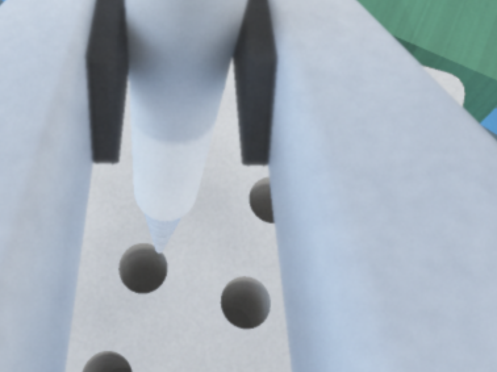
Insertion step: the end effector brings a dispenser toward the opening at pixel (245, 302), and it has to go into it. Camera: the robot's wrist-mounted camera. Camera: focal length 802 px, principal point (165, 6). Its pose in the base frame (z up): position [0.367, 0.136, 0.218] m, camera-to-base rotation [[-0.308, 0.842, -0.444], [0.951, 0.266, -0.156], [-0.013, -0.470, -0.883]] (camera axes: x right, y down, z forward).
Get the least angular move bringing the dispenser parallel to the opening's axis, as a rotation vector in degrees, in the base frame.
[3, -1, 0]
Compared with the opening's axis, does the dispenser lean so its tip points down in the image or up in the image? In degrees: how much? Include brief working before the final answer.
Tip at (159, 249)
50 mm back along its center line: (166, 181)
If it were straight, that would be at (151, 169)
The difference has a component of 11.6 px down in the image
At about 7.68 px/mm, that's 11.6 / 7.68 = 1.5 mm
Its top leans asin(1.5 / 50) = 2° that way, so its tip points up in the image
Final answer: up, 2 degrees
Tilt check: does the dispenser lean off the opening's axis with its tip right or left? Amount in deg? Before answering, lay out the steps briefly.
Tip at (159, 249)
50 mm back along its center line: (166, 181)
If it were straight, that would be at (151, 169)
The difference has a component of 14.9 px right
At about 7.82 px/mm, that's 14.9 / 7.82 = 1.9 mm
Its top leans asin(1.9 / 50) = 2° that way, so its tip points left
Final answer: left, 2 degrees
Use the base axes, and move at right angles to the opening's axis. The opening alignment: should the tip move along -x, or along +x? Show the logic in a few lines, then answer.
Move right ≈ 16.5 mm, along [-0.31, 0.95, 0.00]
Move down in the image ≈ 7.3 mm, along [0.95, 0.31, 0.00]
x: 16.5 × -0.31 + 7.3 × 0.95 = 1.8 mm
Final answer: +x
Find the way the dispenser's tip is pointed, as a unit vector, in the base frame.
[-0.02, -0.05, -1.00]
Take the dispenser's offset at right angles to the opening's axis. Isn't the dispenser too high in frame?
Yes
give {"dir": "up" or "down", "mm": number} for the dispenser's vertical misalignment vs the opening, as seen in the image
{"dir": "up", "mm": 7.3}
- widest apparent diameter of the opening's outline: 53 px
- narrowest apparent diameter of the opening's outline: 50 px
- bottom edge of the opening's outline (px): (246, 329)
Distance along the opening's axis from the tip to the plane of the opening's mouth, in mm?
Unclear from nearly end-on: probably 7 to 25 mm. A look from the side would settle it.
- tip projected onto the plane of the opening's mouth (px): (160, 263)
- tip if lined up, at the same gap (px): (251, 290)
